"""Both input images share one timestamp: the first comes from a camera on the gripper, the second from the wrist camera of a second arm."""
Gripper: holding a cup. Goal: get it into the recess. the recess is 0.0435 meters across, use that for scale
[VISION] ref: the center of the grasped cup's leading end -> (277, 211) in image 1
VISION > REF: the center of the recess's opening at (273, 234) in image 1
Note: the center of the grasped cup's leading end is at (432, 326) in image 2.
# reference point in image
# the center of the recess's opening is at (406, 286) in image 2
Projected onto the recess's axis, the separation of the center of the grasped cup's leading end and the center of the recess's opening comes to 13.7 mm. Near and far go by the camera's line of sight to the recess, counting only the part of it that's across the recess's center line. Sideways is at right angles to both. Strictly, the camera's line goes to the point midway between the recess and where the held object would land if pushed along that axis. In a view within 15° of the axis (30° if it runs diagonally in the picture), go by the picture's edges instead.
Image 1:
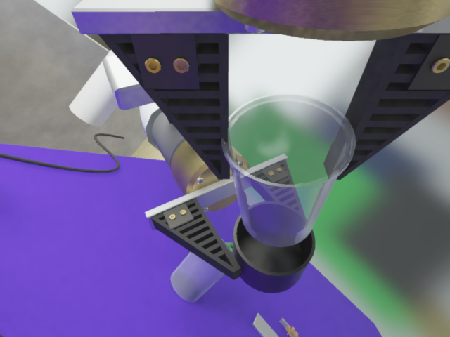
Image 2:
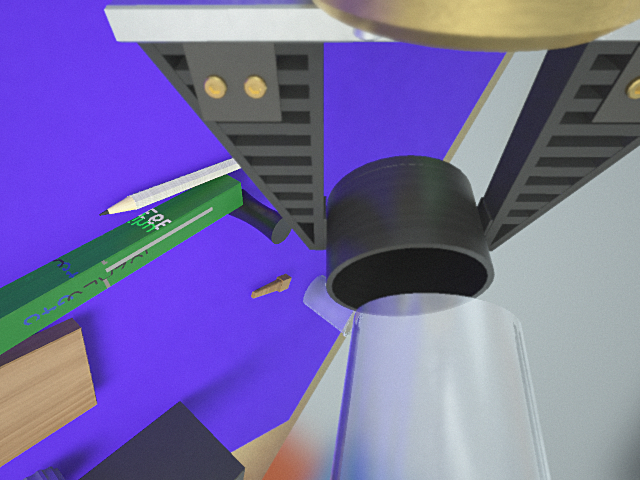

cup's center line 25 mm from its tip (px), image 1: (279, 187)
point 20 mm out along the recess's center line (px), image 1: (279, 216)
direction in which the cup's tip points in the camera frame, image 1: [0.11, 0.61, 0.79]
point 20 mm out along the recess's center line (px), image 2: (415, 357)
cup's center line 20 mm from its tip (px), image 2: (433, 411)
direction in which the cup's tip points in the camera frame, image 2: [0.15, -0.84, 0.52]
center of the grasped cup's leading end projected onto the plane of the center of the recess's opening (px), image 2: (424, 278)
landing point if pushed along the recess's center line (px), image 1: (273, 224)
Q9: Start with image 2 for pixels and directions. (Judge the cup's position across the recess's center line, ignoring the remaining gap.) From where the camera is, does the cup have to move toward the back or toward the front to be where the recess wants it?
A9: back
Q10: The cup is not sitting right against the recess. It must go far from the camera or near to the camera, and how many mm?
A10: Far from the camera, by 4 mm.
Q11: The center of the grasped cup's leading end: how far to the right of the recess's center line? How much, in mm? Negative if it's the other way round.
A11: 5
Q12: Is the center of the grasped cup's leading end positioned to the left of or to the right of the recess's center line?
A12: right
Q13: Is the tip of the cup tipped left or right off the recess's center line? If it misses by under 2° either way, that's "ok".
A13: right
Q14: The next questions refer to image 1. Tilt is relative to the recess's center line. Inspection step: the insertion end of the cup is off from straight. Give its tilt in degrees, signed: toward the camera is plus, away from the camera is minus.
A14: -6.3°
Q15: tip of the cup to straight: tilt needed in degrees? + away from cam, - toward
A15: -6.3°
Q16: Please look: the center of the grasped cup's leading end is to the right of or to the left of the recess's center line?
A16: left
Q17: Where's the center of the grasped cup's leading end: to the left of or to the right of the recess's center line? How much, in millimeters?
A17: left, 2 mm
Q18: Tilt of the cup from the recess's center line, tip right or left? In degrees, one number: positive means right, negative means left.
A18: 4.1
